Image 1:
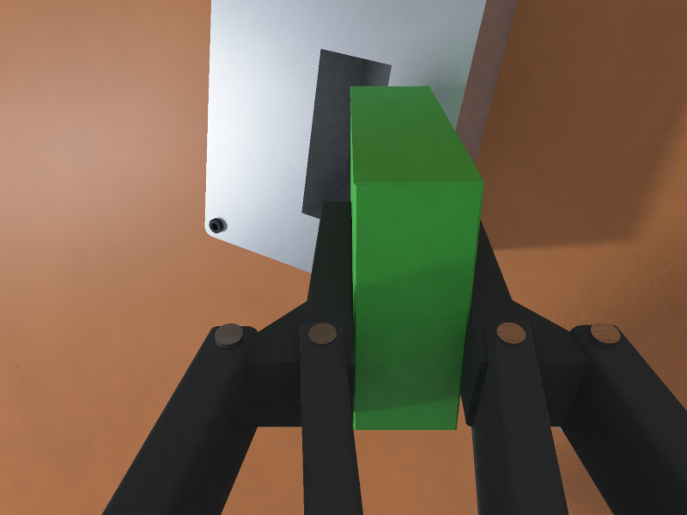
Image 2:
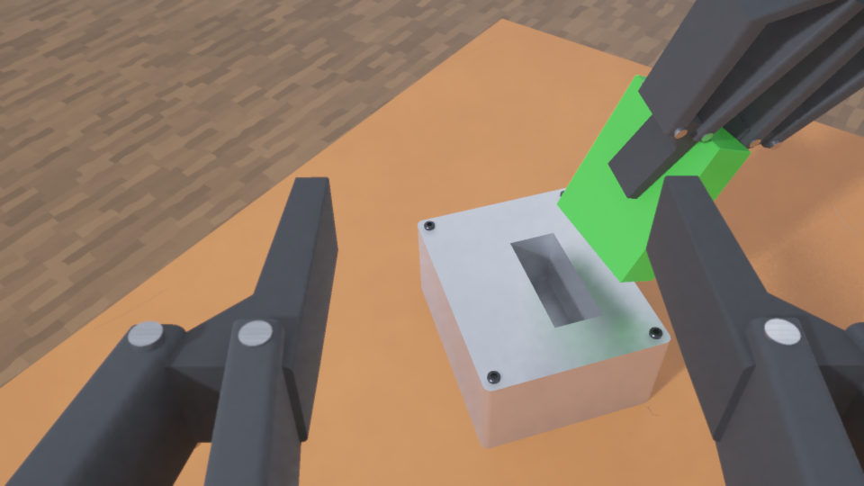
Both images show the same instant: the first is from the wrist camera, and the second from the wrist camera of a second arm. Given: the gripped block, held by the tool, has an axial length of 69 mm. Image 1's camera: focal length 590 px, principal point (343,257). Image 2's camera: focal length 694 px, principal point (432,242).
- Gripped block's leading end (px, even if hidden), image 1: (386,180)
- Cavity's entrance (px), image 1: (342,145)
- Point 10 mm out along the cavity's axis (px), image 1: (328,153)
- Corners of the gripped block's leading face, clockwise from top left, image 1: (352,87), (427,87), (416,259), (352,260)
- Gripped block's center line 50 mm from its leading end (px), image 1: (402,267)
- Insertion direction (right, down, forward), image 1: [0.42, -0.39, 0.82]
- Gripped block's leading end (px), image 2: (602,241)
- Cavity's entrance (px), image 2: (554,277)
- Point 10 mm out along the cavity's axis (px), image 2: (556,262)
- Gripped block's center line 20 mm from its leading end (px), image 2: (625,207)
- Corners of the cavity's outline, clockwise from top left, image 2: (509,243), (553,232), (602,315), (554,327)
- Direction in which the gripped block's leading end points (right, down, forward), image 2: [-0.37, 0.74, 0.56]
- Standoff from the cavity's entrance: 16.6 mm
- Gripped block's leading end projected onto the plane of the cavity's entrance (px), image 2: (597,266)
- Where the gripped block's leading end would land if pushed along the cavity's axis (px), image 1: (406,164)

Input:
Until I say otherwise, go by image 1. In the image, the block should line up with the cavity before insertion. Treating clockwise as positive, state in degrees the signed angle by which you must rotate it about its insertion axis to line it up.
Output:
+9°

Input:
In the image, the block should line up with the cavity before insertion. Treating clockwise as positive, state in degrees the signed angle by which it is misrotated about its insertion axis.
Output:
-9°

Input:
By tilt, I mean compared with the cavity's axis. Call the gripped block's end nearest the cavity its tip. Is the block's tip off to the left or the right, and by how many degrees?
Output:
The left, 25°

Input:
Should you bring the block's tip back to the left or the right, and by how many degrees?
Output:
The right, 25°

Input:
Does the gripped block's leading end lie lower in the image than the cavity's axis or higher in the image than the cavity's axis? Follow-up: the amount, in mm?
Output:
Lower, 3.4 mm

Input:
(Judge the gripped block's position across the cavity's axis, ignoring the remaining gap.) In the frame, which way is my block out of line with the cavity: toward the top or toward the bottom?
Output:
bottom

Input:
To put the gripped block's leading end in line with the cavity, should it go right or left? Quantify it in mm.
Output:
Left, 21.3 mm

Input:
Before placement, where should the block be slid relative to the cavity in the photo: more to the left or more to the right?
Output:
It should be slid more to the left.

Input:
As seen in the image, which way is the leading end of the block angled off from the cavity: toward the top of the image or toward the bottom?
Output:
top

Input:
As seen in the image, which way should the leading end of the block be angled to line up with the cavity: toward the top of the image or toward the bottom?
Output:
bottom

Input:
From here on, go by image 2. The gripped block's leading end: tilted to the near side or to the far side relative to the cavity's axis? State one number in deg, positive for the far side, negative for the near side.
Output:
-15

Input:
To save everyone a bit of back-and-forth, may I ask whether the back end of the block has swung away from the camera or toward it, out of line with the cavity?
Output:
Away
